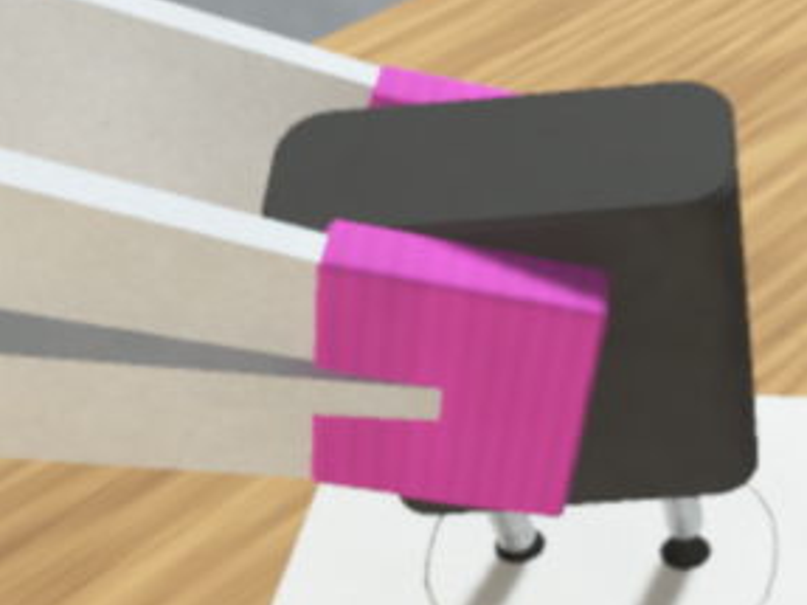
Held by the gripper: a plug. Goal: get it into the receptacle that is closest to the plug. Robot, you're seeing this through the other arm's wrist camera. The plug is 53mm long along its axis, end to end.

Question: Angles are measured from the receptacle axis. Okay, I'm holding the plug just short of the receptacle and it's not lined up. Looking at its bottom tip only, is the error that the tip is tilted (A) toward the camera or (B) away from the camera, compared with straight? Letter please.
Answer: B

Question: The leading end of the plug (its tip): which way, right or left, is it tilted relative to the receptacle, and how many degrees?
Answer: Right, 5°

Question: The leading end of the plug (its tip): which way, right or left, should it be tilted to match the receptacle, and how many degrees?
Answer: Left, 5°

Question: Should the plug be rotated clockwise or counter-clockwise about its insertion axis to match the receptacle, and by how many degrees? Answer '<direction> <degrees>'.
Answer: clockwise 5

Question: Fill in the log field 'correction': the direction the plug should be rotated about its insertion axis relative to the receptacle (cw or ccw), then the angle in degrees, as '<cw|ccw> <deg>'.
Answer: cw 5

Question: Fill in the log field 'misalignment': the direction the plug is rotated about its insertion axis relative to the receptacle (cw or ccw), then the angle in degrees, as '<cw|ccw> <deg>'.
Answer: ccw 5
